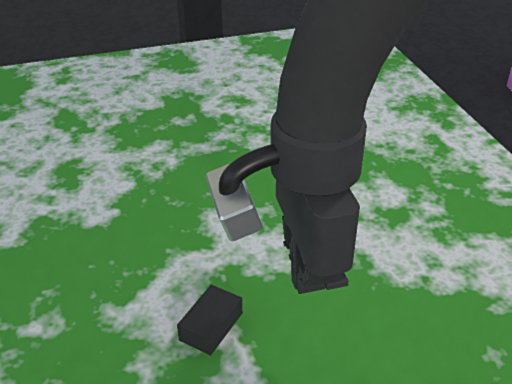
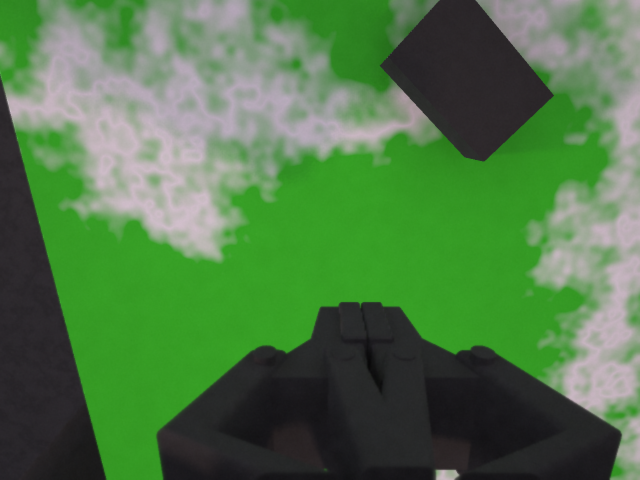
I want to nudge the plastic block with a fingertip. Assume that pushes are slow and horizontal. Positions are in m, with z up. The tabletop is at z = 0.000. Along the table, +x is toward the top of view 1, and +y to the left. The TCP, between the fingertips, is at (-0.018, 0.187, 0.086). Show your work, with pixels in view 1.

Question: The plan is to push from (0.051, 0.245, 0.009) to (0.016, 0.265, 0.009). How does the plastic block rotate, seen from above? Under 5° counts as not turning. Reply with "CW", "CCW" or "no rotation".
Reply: Center of mass: (210, 318)
Path: (238, 284) to (215, 313)
Looking along the push, its line passes 0.001 m right of the center of mass.
That leaves almost no lever to turn it.
Answer: no rotation
